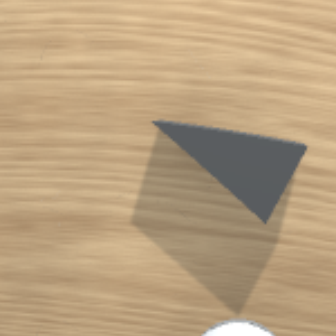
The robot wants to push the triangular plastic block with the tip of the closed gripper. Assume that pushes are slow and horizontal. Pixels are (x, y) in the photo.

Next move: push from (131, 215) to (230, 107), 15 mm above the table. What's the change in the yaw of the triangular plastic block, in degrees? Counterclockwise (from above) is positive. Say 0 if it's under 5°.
-54
